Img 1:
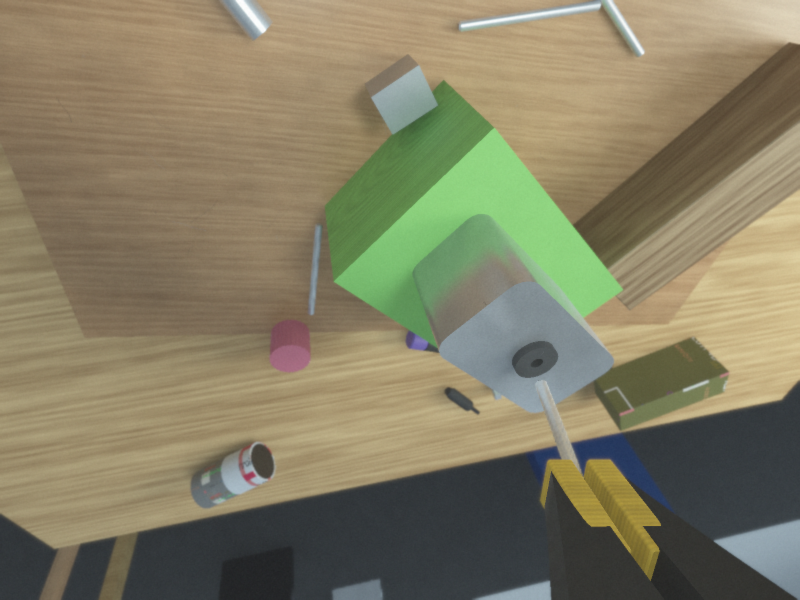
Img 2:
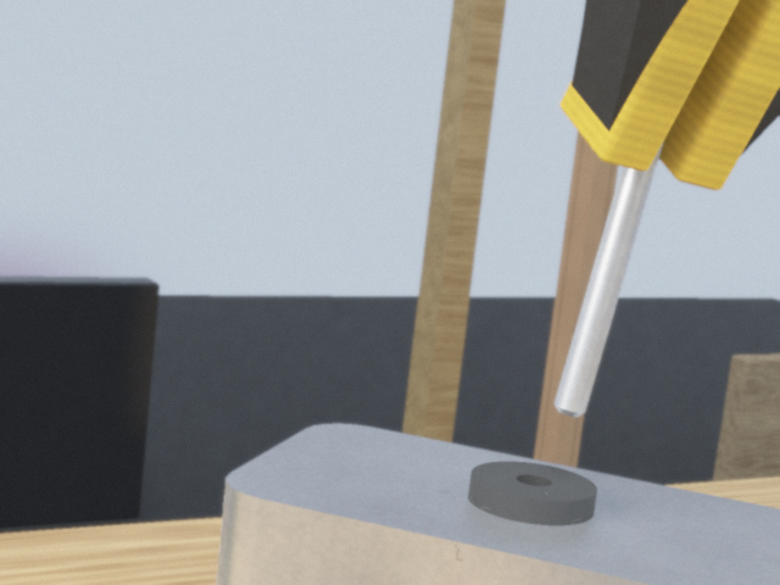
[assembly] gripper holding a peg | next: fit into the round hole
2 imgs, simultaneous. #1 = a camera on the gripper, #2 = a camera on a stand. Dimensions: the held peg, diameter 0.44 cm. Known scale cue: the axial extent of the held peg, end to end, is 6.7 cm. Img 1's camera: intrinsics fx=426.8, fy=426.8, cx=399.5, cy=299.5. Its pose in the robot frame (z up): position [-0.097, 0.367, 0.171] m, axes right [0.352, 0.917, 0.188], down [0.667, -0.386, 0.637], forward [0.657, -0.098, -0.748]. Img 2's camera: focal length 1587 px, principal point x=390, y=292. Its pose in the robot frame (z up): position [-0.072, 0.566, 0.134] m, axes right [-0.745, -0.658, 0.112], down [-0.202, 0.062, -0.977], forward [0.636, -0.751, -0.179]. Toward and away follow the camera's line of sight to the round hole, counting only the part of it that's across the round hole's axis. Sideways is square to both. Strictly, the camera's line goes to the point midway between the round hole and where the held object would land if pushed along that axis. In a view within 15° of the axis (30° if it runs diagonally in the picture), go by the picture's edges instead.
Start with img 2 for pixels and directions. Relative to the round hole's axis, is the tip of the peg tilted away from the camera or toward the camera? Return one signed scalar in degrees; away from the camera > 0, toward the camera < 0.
-4
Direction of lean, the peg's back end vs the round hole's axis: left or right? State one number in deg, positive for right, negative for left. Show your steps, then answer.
Tip at x=568, y=413
30 mm back along its center line: x=628, y=203
If it were straight, that would be at x=597, y=198
The difference has a component of 31.9 px right
At about 7.47 px/mm, that's 31.9 / 7.47 = 4.3 mm
Its back end leans asin(4.3 / 30) = 8° that way, so its tip points left
Answer: 8
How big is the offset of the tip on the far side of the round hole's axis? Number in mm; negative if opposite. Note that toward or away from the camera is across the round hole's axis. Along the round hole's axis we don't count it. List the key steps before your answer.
Img 2: tip at x=568, y=413, round hole at x=533, y=480
Img 1: tip at x=540, y=382, round hole at x=536, y=363
Let g be the gap along the axis, d the offset away from img 2's camera, and s the offset to the right in img 2
s ≈ 3.4 mm
In img 2 it looks 9.8 mm out along the axis: 0.96 g + 0.28 d = 9.8
In img 1 it looks -2.4 mm across the axis (right is positive): -0.91 d - 0.42 s = -2.4
Solving: g = 9.9 mm, d = 1.1 mm
Answer: 1.1
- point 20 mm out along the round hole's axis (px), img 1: x=560, y=405
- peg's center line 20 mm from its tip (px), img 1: x=557, y=428
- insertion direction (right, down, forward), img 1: [-0.19, -0.64, 0.75]
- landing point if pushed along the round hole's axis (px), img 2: x=558, y=481
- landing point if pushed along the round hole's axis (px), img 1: x=529, y=362
